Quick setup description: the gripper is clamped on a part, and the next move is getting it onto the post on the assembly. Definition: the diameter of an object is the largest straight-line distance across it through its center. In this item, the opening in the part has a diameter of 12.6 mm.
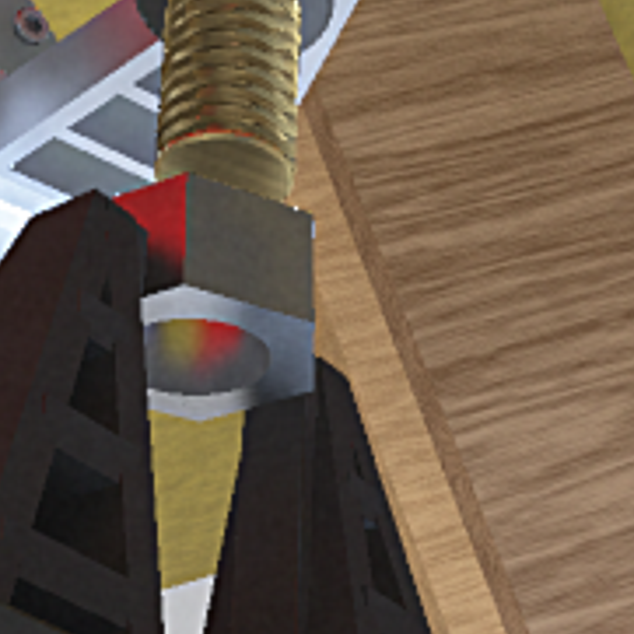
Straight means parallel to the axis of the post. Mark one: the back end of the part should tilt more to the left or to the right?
left
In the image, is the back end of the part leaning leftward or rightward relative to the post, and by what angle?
Rightward, 2.1°
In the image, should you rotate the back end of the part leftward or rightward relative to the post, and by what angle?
Leftward, 2.1°
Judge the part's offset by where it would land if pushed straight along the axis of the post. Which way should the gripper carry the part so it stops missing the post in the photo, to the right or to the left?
It should carry it to the right.
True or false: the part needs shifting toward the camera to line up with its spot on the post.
True
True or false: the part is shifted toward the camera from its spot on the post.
False
